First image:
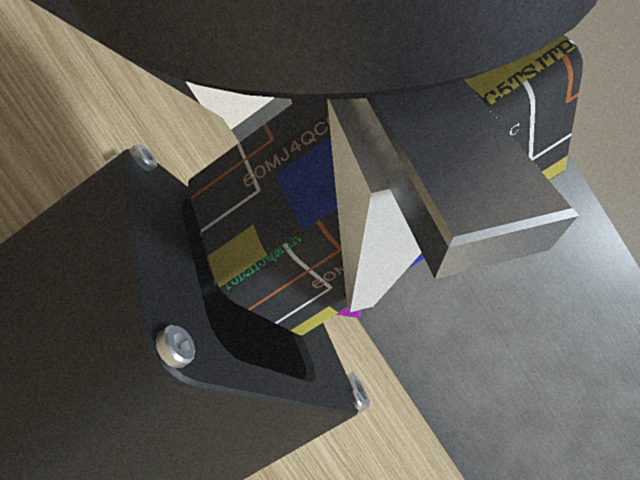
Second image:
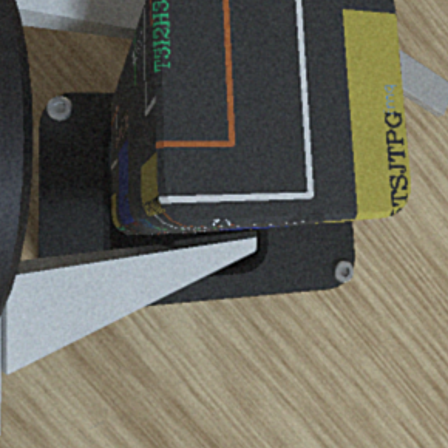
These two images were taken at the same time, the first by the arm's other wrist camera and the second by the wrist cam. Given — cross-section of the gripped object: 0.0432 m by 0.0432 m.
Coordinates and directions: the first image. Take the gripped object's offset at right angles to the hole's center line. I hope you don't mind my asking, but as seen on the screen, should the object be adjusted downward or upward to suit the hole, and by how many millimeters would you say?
Downward, 8.5 mm
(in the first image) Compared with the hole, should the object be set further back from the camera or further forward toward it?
Further forward
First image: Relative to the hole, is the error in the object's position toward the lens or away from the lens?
Away from the lens
